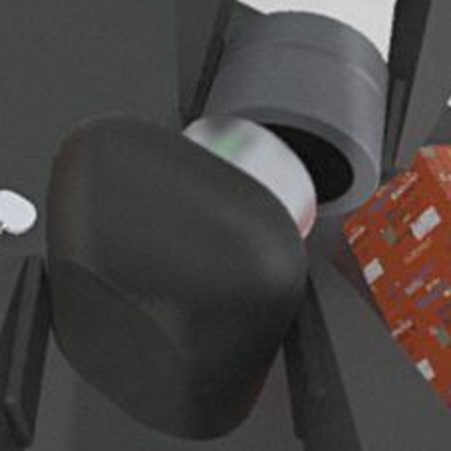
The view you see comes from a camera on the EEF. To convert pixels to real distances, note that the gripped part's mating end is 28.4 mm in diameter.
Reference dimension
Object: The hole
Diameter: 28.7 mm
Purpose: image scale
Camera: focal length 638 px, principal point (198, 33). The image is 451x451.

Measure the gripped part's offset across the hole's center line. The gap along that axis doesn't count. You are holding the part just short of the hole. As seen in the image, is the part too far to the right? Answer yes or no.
No
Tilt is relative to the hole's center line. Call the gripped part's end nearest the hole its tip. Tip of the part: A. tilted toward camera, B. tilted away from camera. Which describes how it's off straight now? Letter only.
B
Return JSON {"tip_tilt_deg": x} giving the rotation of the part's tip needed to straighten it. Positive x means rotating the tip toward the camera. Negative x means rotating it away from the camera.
{"tip_tilt_deg": 10}
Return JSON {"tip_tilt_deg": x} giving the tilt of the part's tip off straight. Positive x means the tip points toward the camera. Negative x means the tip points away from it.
{"tip_tilt_deg": -10}
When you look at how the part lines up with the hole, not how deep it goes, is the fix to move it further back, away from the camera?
Yes
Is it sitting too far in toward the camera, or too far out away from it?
Too far in toward the camera
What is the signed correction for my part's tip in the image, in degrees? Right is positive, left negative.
-19°
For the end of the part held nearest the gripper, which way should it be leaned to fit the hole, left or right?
right
